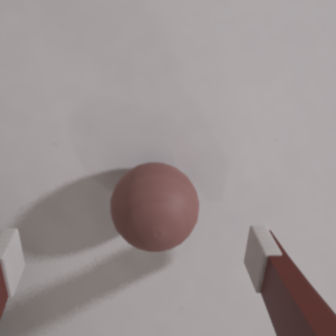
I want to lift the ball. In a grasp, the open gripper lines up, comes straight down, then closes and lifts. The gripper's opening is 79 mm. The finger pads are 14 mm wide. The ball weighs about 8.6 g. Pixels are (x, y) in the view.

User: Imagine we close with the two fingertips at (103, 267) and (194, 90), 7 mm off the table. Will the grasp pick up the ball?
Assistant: Yes
